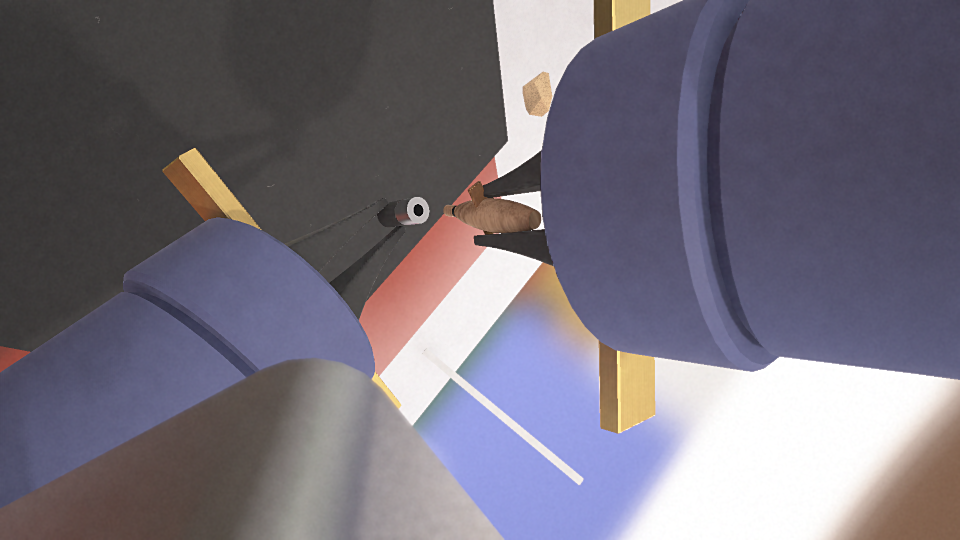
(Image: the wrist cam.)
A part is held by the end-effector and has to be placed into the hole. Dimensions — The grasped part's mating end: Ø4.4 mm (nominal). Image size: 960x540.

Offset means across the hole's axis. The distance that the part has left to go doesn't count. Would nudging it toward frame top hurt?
No

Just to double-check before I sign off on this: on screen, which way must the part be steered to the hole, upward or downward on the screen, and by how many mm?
Upward, 1.8 mm

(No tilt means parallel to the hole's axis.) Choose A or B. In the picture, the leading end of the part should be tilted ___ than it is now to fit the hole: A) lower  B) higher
A

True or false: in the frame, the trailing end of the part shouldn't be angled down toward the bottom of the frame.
True

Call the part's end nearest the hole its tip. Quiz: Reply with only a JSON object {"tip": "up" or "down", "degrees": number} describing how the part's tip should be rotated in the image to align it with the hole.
{"tip": "down", "degrees": 9}
